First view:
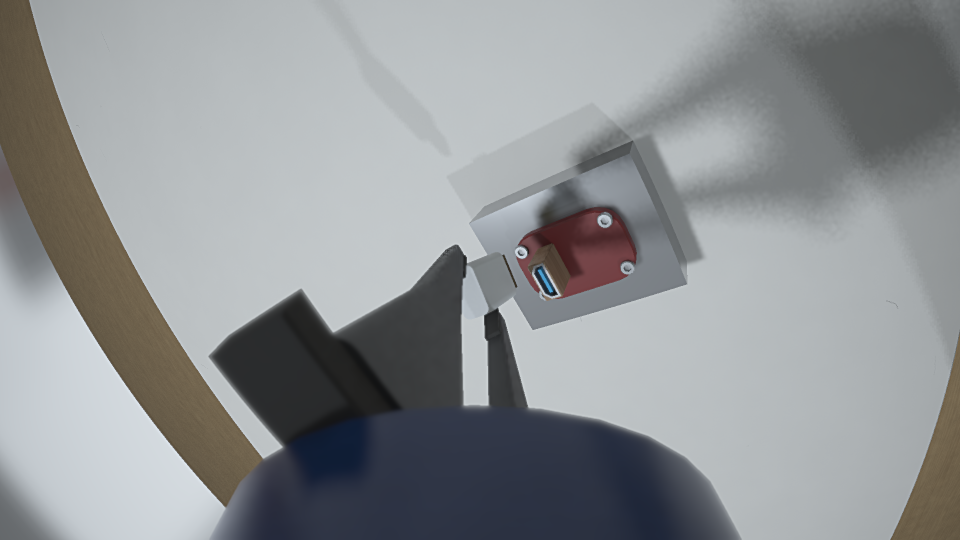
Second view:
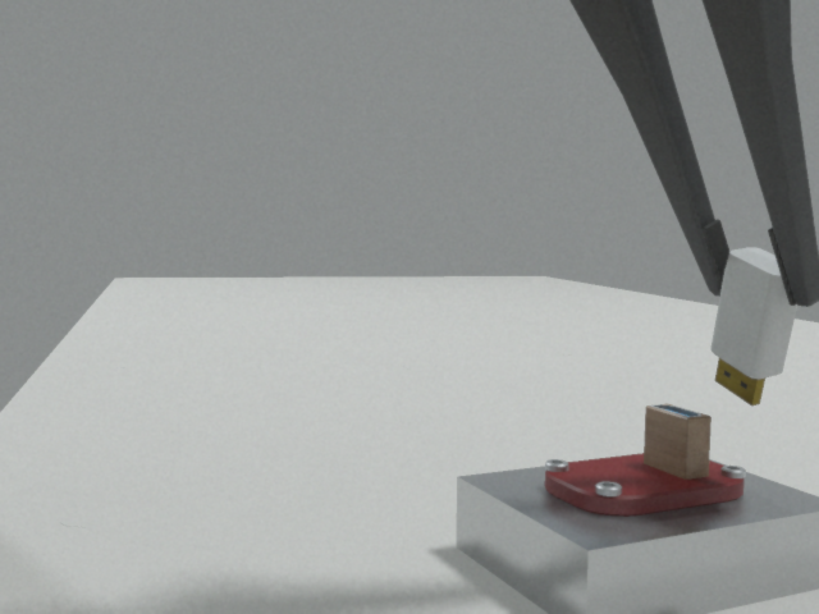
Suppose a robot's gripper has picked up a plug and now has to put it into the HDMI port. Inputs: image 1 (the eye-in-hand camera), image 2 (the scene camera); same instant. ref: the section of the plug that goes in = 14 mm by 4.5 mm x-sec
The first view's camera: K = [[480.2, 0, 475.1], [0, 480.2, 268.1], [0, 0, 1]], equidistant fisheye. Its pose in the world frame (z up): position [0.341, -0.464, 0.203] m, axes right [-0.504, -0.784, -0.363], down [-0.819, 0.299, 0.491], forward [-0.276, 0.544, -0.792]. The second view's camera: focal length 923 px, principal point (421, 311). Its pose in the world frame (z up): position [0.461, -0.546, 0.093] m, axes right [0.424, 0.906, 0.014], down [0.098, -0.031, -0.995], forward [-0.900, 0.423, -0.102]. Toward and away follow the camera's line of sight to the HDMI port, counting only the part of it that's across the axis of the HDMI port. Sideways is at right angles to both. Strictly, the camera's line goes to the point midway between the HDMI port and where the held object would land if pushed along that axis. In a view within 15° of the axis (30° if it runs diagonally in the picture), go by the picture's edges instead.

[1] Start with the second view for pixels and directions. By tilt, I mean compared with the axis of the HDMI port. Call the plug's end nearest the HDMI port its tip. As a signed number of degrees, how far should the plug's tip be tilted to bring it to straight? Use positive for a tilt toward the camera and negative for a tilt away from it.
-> +18.2°
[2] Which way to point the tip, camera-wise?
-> Toward the camera.
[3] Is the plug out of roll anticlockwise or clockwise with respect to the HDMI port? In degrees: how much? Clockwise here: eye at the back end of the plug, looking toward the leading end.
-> 0.0°
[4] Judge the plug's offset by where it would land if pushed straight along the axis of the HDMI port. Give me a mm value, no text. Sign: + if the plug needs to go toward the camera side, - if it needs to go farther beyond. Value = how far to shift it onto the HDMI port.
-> -2.5
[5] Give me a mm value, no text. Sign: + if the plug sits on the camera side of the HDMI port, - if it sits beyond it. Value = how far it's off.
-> 2.5
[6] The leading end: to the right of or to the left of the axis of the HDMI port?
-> right
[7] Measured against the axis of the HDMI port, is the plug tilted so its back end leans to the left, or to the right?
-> right
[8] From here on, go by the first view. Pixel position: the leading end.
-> (506, 272)
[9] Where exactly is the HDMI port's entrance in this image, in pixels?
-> (544, 282)
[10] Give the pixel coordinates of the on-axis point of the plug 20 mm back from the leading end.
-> (487, 282)
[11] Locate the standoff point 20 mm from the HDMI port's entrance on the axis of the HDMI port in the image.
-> (531, 309)
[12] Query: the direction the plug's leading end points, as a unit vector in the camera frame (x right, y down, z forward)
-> [0.40, -0.17, 0.90]
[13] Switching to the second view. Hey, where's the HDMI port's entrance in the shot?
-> (677, 410)
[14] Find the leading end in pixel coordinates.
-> (739, 392)
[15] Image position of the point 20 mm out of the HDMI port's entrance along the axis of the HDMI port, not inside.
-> (680, 336)
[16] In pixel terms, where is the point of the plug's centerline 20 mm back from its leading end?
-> (753, 323)
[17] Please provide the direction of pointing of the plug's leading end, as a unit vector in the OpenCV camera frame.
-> [-0.03, 0.90, 0.43]
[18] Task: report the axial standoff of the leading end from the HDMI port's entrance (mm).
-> 6.5 mm
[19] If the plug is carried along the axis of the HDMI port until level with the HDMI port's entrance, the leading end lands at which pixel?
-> (738, 416)
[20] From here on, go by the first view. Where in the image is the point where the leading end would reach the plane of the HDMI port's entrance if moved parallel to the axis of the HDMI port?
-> (511, 264)
